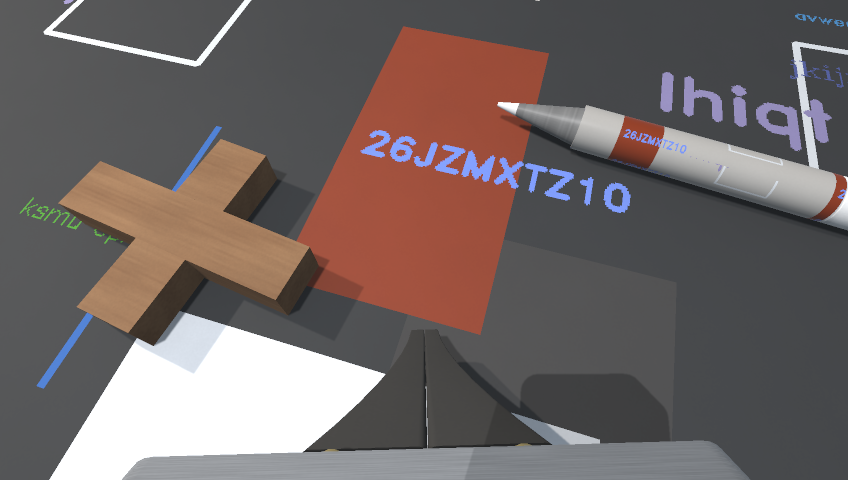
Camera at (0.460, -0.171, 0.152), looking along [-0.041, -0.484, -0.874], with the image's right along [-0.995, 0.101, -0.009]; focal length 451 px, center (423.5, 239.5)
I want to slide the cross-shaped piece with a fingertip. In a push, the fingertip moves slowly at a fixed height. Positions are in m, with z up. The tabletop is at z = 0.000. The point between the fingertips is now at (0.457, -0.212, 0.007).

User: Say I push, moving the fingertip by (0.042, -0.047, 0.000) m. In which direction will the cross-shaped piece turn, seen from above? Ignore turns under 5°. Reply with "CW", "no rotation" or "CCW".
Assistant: CCW

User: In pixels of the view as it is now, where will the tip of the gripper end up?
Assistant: (299, 235)

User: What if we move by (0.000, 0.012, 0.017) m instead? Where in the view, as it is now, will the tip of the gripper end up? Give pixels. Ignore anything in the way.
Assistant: (429, 376)

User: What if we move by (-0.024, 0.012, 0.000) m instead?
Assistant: (503, 377)

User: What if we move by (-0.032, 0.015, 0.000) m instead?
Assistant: (531, 385)

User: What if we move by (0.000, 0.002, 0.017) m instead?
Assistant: (425, 338)

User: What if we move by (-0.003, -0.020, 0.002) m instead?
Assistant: (426, 289)
